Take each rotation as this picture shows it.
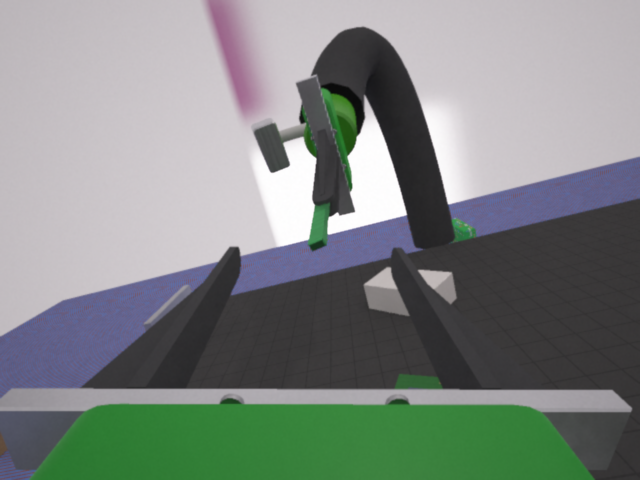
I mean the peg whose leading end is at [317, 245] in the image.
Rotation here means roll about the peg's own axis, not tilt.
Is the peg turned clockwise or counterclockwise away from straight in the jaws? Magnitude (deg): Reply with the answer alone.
counterclockwise, 10°
